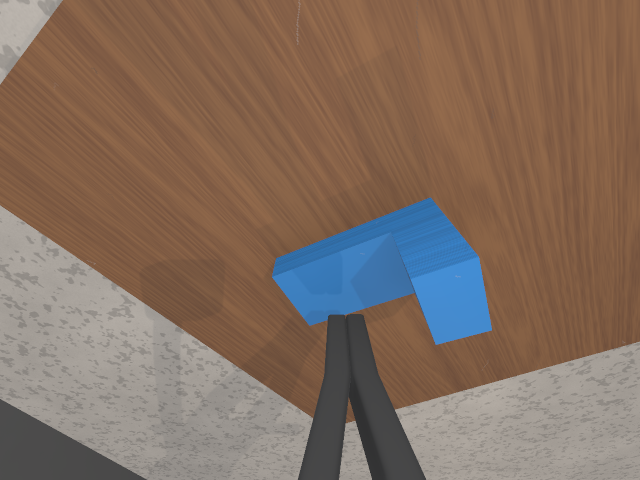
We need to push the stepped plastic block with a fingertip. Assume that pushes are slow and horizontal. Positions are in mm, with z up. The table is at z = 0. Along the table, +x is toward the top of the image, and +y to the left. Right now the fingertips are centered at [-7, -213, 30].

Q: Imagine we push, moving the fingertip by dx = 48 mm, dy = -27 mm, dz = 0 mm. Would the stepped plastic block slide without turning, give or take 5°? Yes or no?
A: No

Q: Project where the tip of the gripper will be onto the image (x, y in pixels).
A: [427, 245]

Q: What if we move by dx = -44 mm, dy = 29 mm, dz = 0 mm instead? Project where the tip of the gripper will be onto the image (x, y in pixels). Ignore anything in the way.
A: [288, 380]

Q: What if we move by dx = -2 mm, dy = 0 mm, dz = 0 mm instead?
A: [344, 332]

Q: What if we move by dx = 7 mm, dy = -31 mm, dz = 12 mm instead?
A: [421, 343]

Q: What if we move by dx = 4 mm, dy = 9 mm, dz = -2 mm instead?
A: [324, 319]

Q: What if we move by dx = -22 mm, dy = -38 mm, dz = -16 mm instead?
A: [407, 331]

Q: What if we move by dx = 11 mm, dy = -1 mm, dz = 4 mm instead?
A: [348, 322]

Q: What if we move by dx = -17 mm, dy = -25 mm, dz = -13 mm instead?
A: [387, 329]

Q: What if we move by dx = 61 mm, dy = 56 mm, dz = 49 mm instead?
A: [76, 342]
